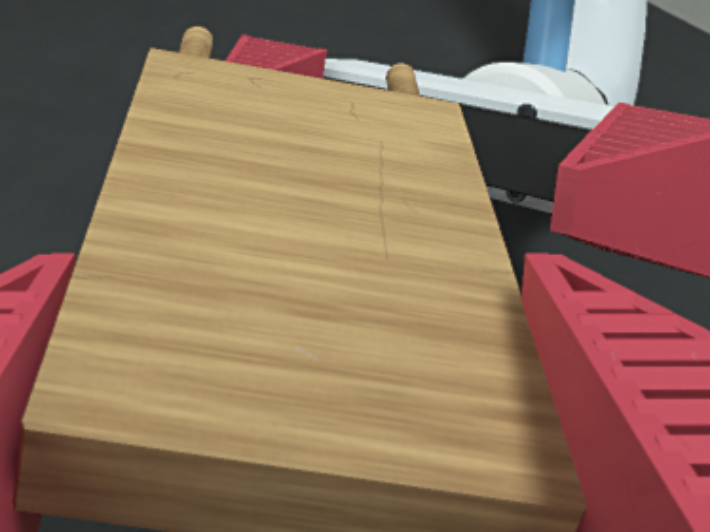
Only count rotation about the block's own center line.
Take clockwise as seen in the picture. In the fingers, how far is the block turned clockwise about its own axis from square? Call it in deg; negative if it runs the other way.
11
